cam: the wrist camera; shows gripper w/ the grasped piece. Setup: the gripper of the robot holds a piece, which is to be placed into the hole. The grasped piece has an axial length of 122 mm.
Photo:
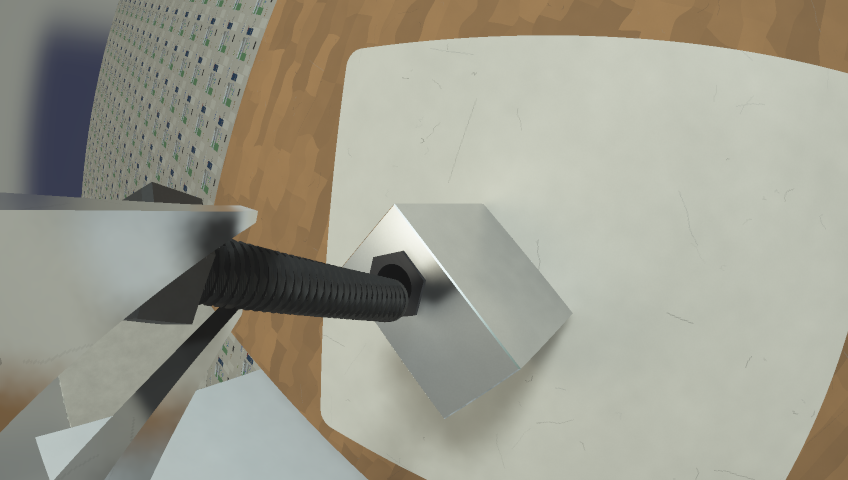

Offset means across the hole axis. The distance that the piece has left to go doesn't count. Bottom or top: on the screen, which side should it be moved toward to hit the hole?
top
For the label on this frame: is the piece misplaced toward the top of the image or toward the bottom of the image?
Bottom
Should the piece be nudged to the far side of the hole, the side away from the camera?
Yes
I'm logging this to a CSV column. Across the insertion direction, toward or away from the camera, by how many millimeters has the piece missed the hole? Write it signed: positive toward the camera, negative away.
7.3
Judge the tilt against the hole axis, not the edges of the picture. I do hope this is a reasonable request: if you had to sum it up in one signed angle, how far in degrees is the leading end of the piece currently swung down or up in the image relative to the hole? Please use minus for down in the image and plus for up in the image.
-13.7°
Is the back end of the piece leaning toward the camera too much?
Yes
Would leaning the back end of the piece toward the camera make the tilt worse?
Yes
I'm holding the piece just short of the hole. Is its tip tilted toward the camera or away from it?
Away from the camera.
